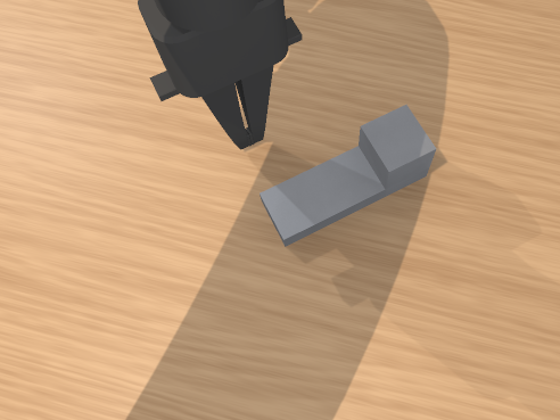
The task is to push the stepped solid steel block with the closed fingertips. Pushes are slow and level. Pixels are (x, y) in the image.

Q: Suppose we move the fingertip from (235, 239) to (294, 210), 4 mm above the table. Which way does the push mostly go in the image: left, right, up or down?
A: right

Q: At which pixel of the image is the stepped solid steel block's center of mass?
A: (363, 171)

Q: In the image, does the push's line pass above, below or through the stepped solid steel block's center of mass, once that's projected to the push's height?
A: Through it

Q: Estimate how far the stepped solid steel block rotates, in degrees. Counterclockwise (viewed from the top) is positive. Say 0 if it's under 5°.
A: 0
